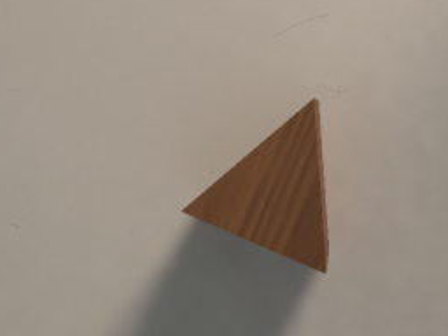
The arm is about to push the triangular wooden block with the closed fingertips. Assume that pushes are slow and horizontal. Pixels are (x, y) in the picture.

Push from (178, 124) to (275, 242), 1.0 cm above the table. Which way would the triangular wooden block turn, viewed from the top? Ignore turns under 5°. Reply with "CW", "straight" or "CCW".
CCW
